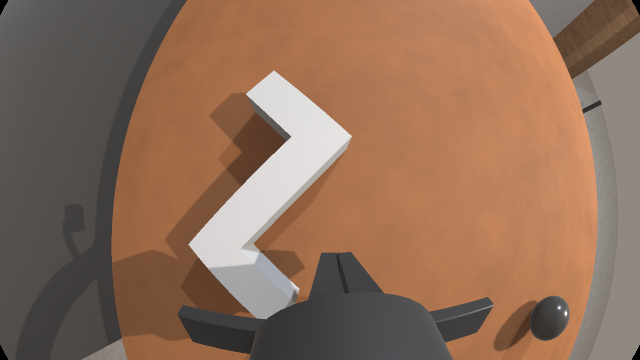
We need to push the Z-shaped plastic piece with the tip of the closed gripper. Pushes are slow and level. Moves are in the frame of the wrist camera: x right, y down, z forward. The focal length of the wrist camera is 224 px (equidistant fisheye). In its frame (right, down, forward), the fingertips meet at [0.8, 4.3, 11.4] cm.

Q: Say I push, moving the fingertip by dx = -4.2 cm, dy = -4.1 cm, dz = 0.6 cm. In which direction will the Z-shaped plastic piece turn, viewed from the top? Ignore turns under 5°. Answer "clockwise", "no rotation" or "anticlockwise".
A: no rotation

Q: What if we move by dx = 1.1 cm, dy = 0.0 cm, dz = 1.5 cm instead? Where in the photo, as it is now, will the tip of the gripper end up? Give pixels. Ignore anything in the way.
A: [352, 252]

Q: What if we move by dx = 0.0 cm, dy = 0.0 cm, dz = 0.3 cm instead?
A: [335, 258]

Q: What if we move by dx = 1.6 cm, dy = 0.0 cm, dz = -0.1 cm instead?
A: [365, 261]
